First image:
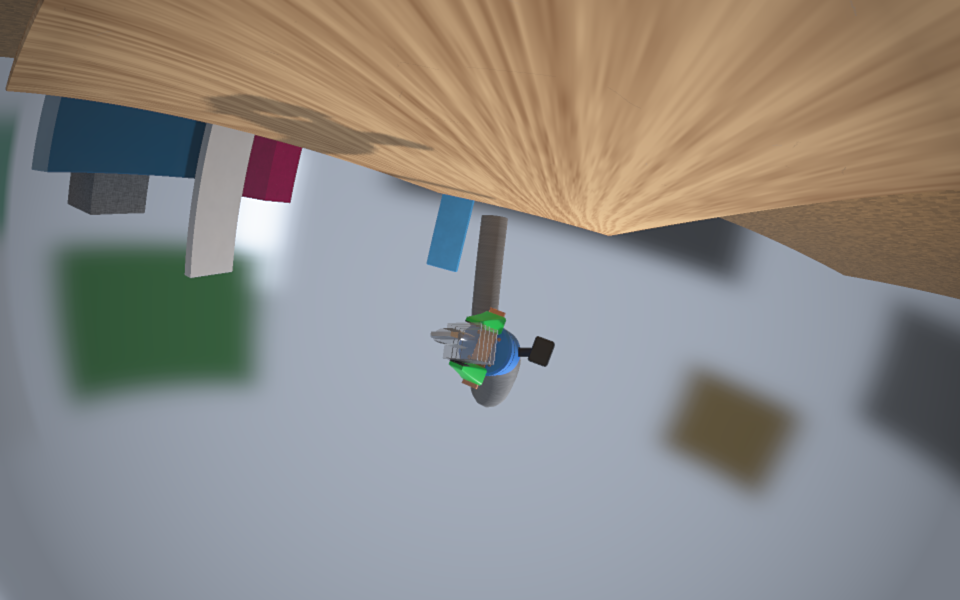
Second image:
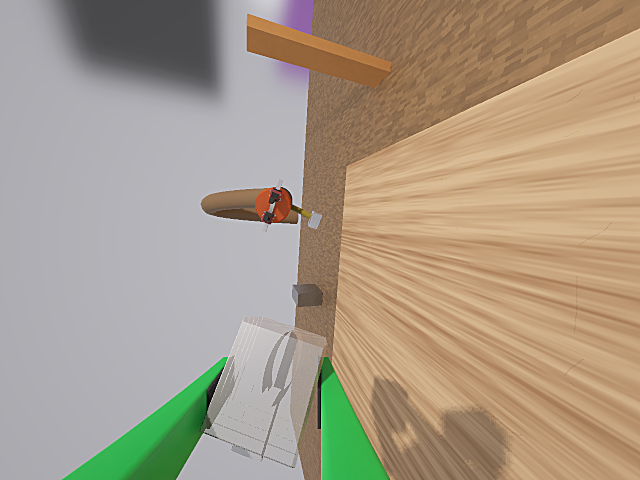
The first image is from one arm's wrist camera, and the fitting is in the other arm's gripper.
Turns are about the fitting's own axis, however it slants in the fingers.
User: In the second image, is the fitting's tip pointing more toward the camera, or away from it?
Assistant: away
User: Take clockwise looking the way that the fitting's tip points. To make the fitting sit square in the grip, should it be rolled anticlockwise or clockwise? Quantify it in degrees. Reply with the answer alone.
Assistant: anticlockwise, 17°
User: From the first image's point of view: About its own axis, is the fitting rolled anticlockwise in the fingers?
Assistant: yes
